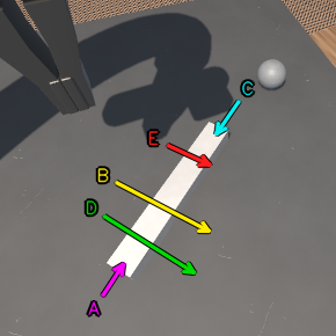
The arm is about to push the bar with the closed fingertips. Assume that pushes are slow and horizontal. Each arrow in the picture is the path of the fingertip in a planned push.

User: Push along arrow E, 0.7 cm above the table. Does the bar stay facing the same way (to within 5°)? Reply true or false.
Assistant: false
